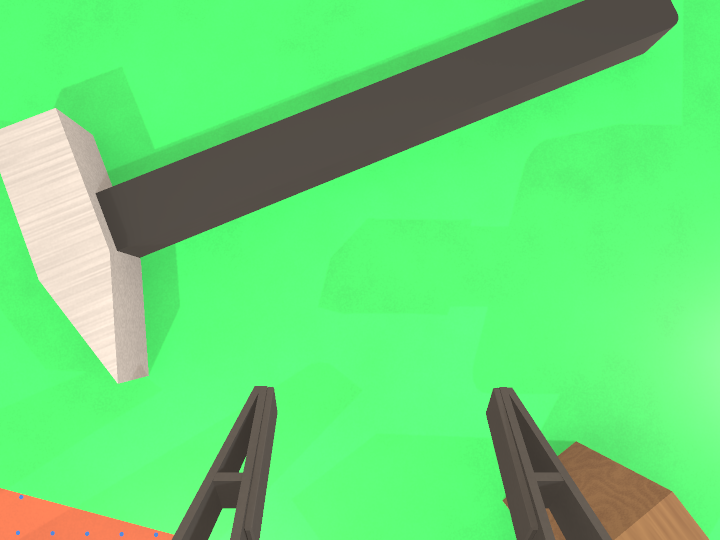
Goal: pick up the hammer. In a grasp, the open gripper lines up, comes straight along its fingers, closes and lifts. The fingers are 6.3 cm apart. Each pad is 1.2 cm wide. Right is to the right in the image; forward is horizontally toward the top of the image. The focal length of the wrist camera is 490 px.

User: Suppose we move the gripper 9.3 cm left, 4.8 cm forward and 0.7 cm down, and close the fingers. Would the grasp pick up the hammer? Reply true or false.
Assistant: false

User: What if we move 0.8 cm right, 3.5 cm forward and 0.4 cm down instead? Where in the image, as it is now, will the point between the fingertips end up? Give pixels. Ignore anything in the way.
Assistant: (408, 282)
